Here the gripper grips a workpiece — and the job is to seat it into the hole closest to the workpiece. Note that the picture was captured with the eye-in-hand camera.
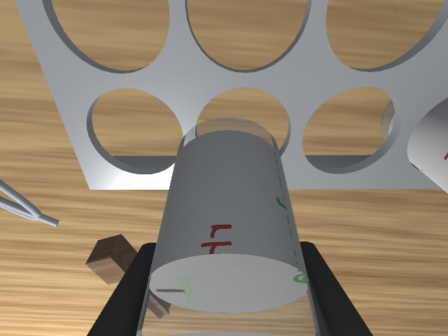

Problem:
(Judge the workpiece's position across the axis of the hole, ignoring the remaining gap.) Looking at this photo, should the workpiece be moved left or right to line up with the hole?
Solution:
It should be moved right.
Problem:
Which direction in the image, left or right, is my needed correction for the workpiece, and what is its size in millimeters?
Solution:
Right, 7.4 mm
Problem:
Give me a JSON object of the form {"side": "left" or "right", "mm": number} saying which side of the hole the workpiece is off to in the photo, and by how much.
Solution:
{"side": "left", "mm": 7.4}
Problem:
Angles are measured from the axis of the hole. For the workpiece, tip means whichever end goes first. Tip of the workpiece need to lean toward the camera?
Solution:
No
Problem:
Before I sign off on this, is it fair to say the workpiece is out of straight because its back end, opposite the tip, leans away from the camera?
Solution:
Yes
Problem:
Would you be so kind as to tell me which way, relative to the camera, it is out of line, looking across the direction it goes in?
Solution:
Away from the camera
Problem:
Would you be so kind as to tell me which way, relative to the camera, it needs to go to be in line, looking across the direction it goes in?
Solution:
Toward the camera
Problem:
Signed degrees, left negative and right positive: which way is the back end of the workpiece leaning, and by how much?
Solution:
-2°
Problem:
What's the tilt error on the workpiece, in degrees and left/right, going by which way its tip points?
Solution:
2° right
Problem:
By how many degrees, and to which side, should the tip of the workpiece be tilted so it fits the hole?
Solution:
2° to the left
